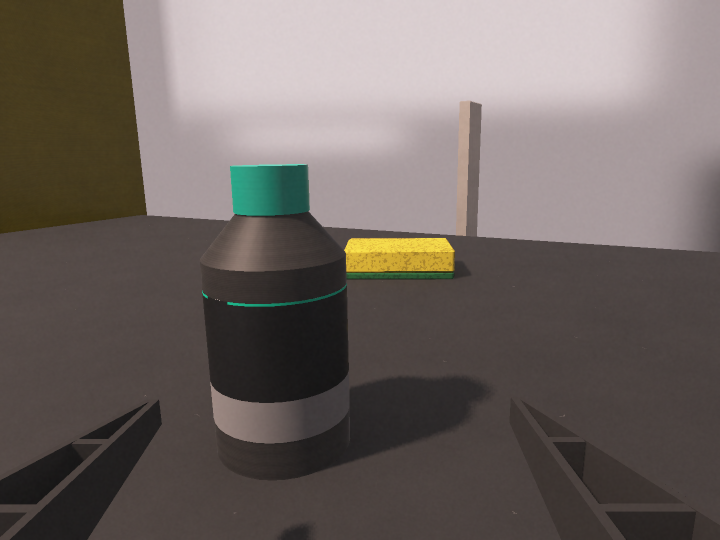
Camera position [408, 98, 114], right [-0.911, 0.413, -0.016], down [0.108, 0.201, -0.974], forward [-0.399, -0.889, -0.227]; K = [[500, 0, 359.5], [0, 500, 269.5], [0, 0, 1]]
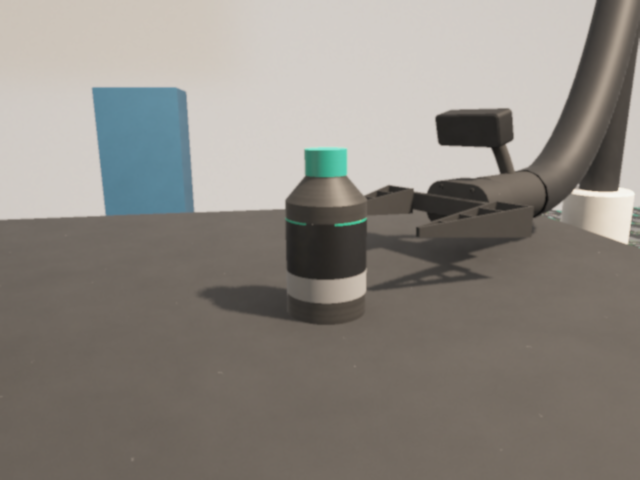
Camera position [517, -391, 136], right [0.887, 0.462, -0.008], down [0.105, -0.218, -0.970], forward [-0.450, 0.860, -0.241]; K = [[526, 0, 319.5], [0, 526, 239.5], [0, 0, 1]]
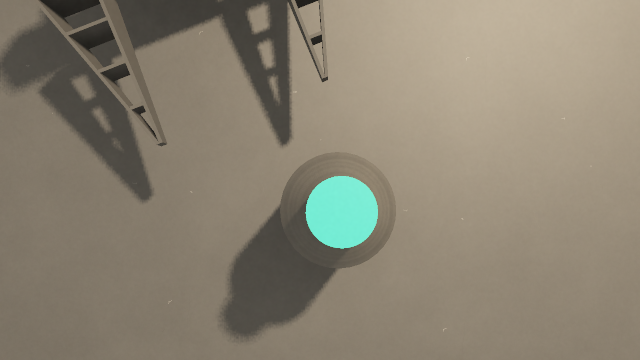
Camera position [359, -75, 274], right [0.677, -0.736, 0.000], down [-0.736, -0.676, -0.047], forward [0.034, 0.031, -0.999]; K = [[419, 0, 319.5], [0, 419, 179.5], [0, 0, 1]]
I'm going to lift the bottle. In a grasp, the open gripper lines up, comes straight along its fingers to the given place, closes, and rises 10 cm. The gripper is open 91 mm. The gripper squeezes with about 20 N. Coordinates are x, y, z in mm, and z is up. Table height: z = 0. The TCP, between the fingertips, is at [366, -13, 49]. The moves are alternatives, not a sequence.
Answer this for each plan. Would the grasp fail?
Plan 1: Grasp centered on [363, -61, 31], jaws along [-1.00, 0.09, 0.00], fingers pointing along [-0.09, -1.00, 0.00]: Yes
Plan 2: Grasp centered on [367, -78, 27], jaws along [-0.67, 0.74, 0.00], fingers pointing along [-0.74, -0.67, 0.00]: No
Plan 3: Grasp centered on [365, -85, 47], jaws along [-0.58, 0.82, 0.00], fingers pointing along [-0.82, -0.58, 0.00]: No
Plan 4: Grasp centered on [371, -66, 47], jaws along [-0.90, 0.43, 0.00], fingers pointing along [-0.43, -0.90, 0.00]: Yes
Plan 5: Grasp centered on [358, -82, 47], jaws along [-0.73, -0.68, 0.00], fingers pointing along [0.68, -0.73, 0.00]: No
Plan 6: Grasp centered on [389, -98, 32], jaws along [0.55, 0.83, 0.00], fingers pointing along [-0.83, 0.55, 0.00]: Yes
